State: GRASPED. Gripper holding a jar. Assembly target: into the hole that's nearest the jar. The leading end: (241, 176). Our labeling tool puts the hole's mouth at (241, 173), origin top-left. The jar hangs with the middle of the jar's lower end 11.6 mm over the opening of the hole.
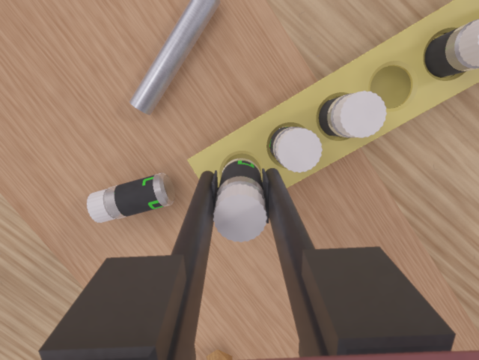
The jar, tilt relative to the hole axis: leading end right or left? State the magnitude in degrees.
1.0 degrees left

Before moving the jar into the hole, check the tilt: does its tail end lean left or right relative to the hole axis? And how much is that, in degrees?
1.0 degrees right

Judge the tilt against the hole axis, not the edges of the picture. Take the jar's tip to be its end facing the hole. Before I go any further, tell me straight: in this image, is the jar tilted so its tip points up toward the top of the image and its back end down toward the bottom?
Yes
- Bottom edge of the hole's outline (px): (241, 192)
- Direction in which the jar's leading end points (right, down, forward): [0.02, -0.33, 0.94]
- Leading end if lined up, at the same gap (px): (241, 176)
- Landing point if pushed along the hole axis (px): (241, 173)
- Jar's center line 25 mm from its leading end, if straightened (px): (239, 184)
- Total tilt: 8.6 degrees
